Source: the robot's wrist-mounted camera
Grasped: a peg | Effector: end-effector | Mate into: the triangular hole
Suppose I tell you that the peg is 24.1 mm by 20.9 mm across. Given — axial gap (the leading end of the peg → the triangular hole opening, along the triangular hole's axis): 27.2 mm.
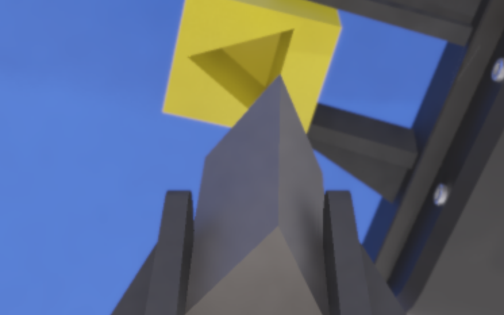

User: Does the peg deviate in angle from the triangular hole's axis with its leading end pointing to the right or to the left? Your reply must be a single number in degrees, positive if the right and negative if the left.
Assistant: 1.7
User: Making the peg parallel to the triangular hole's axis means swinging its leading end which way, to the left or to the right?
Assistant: Left
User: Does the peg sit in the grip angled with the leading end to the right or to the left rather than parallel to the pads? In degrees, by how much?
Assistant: 1.9° right
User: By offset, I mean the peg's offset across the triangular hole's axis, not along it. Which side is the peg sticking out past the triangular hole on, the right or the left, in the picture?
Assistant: right
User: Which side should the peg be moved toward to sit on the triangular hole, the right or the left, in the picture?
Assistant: left
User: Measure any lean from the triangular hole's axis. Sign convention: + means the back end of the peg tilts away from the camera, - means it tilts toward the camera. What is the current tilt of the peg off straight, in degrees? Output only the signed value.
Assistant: +1.9
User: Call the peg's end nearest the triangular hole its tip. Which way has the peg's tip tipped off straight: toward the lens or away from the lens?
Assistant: Toward the lens, by 1.9°.
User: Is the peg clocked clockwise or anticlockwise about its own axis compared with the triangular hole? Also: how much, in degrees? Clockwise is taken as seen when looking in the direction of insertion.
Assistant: 36.2° anticlockwise
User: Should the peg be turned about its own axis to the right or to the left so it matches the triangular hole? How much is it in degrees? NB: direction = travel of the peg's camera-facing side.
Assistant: 36.2° right
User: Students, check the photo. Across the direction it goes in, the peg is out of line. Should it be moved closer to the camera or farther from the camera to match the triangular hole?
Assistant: Closer
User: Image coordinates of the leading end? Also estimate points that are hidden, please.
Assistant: [269, 136]
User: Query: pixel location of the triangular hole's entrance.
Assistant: [249, 71]
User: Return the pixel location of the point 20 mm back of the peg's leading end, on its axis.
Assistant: [267, 197]
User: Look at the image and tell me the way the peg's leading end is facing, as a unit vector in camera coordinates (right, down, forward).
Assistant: [0.02, -0.57, 0.82]
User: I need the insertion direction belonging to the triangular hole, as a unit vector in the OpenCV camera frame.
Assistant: [-0.01, -0.54, 0.84]
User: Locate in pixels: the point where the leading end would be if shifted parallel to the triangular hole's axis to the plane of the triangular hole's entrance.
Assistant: [268, 76]
